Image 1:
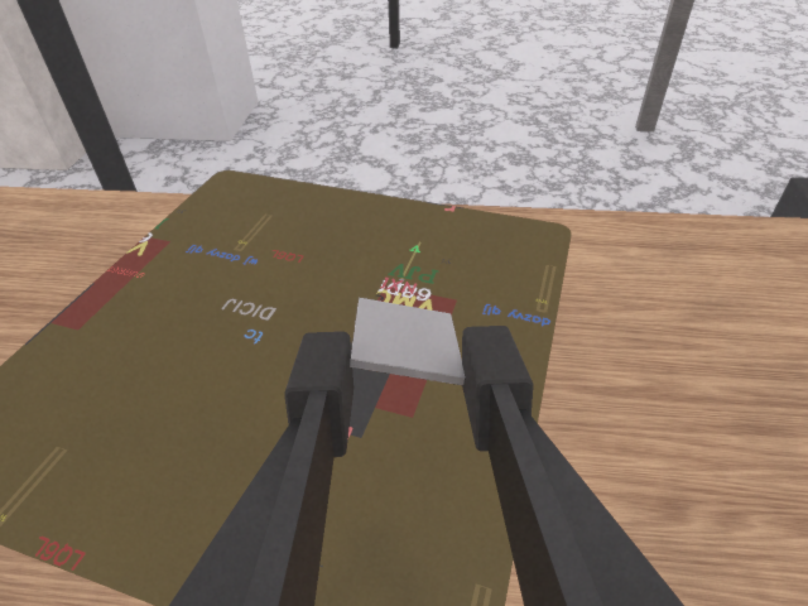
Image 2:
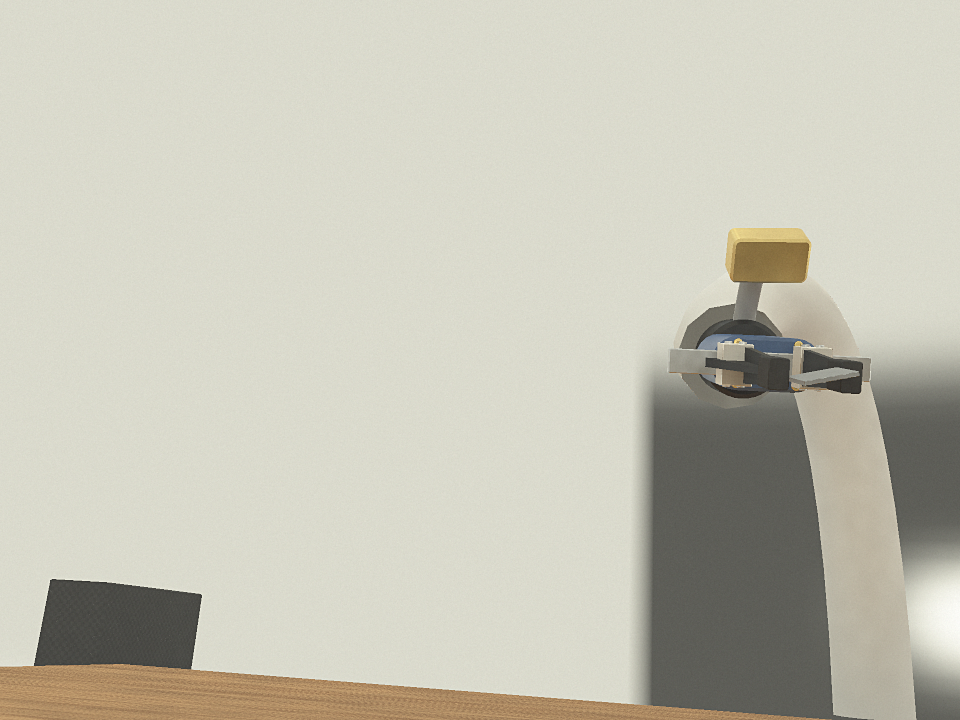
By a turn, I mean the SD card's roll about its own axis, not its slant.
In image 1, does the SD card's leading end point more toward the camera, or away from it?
away

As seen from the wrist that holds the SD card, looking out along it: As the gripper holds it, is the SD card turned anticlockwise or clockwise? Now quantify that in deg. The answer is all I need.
13° clockwise
